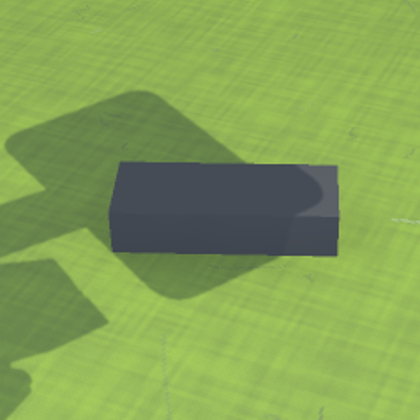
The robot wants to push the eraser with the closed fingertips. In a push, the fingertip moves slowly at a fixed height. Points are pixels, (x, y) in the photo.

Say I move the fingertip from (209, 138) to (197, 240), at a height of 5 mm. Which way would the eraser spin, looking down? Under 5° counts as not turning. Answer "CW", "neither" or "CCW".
CCW
